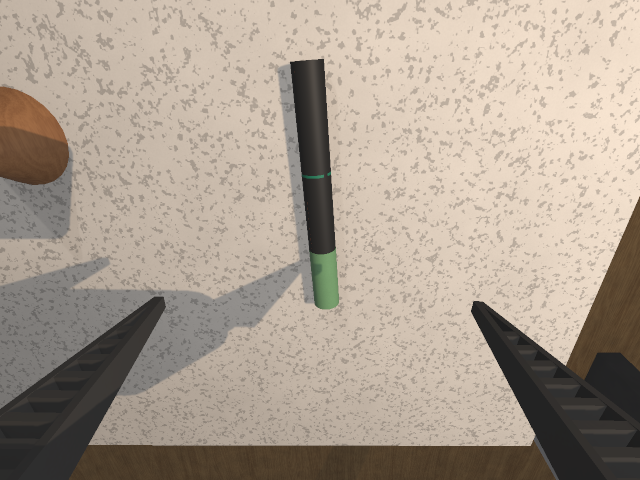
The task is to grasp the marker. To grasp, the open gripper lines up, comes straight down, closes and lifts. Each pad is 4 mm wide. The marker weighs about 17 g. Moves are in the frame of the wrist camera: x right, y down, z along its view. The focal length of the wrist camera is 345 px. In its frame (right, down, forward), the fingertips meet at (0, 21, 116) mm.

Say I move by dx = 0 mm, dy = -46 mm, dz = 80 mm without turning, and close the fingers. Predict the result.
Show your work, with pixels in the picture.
Open fingertips: (228, 196) and (409, 198)
Their height above the table: 5 mm
Way in: clear.
The fingers overlap it by 11 mm from their tips.
Width at the pads: 15 mm
Once gripped, the pads press on it about 5° from head-on.
Weight: about 17 g
Center of mass: (318, 201), 1 mm horizontally from the middle of where it's gripped
The pads can hold that.
Answer: It's held firmly, and lifts cleanly.

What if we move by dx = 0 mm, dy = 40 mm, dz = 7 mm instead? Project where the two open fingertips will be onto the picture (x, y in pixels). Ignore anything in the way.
(174, 410) and (463, 414)

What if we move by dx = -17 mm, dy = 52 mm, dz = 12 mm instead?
(133, 436) and (410, 439)

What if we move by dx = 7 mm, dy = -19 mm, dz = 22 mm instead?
(208, 244) and (465, 248)

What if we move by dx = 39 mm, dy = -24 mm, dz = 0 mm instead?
(281, 231) and (588, 235)
